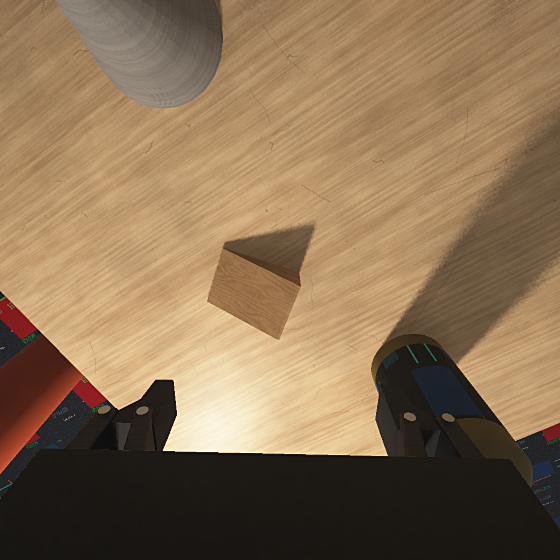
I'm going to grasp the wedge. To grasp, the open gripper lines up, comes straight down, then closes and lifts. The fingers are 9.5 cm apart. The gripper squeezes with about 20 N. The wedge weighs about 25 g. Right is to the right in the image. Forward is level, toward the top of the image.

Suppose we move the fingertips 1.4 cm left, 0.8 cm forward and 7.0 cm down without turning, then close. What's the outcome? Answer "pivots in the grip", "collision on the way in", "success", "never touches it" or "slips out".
never touches it

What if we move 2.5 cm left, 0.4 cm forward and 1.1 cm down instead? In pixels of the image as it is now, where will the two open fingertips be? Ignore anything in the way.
[130, 375] and [322, 380]

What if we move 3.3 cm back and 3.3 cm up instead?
[161, 515] and [389, 521]
